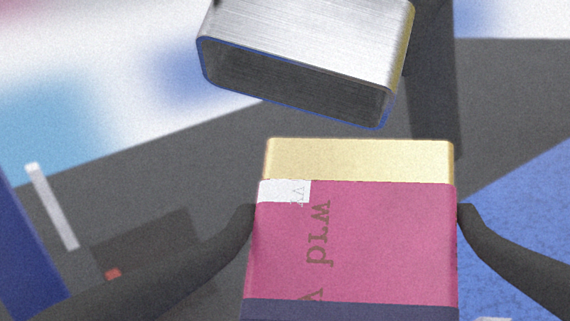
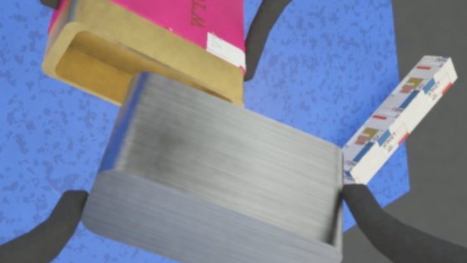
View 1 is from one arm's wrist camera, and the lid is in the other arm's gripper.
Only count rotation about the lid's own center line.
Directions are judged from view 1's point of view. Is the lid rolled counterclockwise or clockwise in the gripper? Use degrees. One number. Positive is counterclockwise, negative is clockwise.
22
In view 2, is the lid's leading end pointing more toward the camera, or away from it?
Away
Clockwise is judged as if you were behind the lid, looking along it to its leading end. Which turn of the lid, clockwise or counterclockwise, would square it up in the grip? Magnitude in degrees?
Counterclockwise, 22 deg
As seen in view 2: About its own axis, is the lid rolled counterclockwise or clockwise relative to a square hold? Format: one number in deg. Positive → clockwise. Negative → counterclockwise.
22
